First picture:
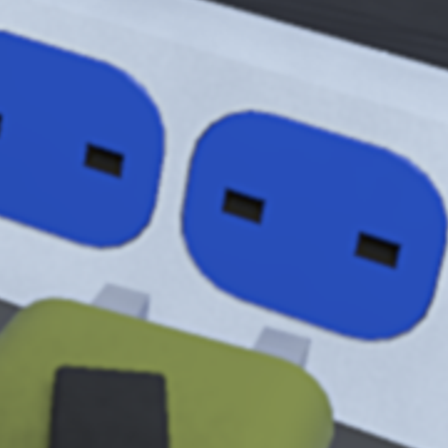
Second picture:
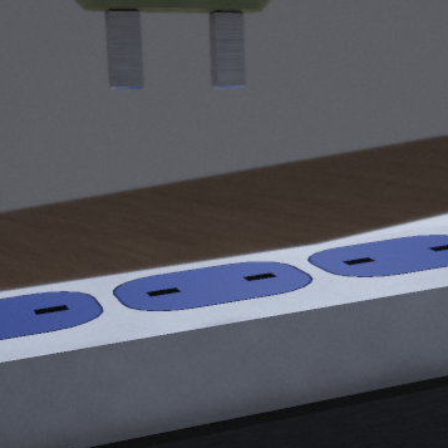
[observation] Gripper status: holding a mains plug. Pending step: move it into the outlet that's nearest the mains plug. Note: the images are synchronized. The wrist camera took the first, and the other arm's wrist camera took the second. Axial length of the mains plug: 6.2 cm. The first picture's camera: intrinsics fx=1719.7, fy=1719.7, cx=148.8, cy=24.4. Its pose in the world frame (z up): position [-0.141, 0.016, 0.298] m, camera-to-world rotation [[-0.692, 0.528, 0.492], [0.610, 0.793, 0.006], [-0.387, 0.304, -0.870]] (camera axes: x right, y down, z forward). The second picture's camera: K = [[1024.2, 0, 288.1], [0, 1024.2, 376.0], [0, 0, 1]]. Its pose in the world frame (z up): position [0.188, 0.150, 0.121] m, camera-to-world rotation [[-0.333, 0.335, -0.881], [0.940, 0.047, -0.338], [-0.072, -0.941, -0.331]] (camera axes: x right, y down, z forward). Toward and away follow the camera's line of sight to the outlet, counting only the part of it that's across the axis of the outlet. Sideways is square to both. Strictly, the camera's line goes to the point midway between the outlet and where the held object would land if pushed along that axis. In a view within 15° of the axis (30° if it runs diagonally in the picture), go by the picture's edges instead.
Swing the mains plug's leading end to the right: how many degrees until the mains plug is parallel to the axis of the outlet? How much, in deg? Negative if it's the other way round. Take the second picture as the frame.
3.6
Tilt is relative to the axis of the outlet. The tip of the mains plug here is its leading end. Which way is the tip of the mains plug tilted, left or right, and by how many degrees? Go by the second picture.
Left, 3.6 degrees
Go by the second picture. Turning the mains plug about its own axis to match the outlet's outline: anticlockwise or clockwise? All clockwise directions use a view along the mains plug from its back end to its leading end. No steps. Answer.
clockwise
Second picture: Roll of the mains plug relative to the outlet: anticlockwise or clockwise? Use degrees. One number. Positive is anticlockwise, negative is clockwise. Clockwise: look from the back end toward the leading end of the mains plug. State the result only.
1.8
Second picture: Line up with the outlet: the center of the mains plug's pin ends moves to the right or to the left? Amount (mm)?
3 mm right
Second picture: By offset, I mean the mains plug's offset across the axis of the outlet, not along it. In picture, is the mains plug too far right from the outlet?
No
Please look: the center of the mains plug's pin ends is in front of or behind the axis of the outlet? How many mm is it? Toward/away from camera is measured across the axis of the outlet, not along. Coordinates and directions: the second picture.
4 mm behind
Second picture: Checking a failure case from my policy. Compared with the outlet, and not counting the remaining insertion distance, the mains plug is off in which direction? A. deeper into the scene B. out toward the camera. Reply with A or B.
A
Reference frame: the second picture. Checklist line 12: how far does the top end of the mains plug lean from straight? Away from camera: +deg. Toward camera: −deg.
4.1°
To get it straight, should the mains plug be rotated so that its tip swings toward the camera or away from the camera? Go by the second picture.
Away from the camera
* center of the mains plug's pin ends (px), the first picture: (206, 321)
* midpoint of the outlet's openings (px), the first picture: (309, 227)
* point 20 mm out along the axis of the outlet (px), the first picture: (266, 284)
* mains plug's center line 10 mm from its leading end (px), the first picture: (184, 355)
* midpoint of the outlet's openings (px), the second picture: (212, 284)
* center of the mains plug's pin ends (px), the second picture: (178, 88)
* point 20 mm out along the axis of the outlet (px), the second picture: (203, 192)
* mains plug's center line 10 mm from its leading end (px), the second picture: (176, 38)
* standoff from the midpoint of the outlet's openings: 41 mm
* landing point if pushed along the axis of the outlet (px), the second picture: (198, 281)
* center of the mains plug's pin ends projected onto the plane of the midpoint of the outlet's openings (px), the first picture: (303, 199)
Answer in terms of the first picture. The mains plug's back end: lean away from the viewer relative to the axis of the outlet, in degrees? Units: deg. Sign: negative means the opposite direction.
-4.6
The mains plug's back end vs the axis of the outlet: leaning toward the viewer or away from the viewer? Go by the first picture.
toward
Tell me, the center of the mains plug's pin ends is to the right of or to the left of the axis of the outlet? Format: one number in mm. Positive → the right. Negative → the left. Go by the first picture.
-3
